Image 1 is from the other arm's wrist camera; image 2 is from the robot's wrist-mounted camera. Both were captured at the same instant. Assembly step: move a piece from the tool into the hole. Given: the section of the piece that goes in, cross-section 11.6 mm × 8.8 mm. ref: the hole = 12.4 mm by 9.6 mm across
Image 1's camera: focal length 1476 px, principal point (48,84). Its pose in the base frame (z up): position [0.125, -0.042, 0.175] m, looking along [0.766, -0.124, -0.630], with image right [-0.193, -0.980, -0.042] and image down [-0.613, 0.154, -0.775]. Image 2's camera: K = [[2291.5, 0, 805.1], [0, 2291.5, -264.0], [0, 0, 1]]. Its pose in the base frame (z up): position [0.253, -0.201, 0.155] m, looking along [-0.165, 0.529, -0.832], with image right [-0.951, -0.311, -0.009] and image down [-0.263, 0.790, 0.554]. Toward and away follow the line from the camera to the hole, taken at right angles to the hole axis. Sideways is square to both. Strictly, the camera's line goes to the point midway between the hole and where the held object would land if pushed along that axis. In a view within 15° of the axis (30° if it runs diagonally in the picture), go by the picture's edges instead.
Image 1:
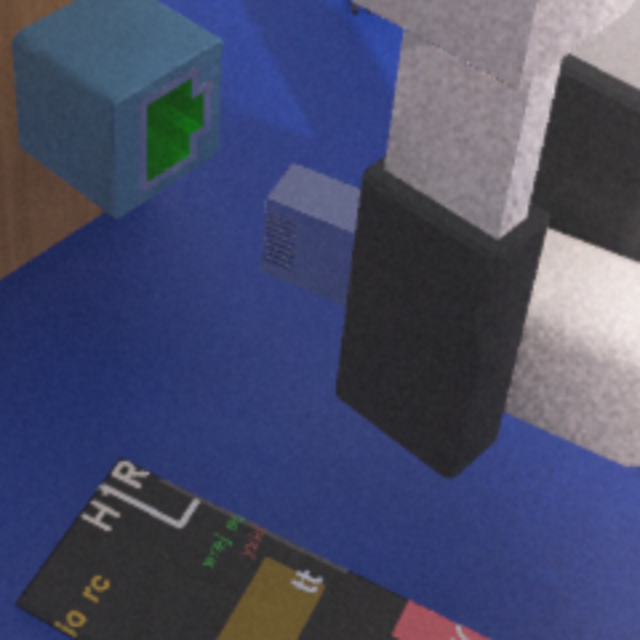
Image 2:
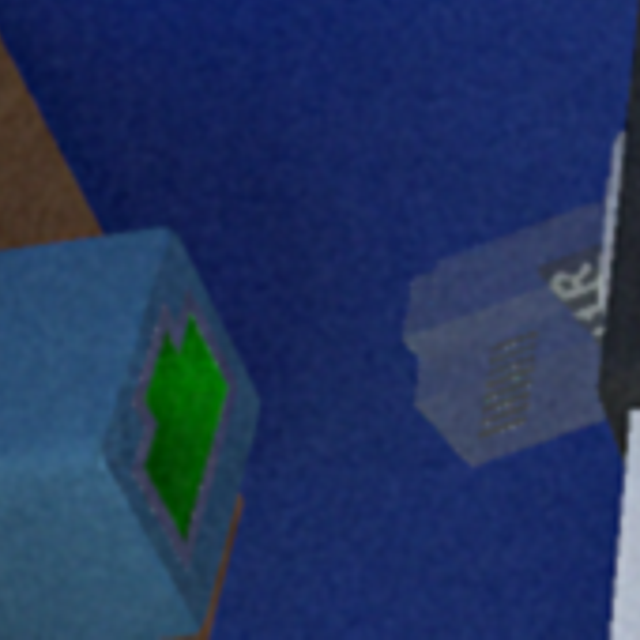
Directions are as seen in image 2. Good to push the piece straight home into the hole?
No. Swing the piece's back end 11° toward the bottom of the picture and 11° to the far side, pivoting on its tip. Shift the piece 2 mm toward the bottom of the picture and 1 mm to the near side. Then push it straight in.
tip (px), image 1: (275,216)
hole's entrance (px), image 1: (169,130)
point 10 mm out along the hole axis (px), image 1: (229,171)
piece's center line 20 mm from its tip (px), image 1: (442,285)
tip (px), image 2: (451,362)
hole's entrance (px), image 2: (187,425)
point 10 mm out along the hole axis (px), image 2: (337,405)
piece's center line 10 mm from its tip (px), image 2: (588,313)
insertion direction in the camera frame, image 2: [-0.98, 0.16, 0.12]
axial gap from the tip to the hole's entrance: 17 mm
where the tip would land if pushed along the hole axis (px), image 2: (195,397)
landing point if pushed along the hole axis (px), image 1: (169,144)
